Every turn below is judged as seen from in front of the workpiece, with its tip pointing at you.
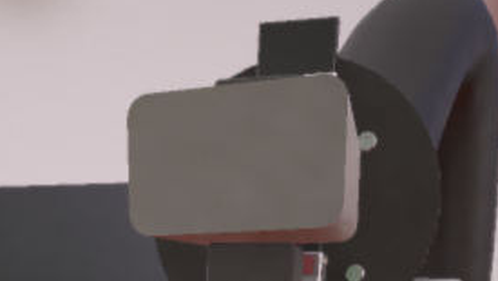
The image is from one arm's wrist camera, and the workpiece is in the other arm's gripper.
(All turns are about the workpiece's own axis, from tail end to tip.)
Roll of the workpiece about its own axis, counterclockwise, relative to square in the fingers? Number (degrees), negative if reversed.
3
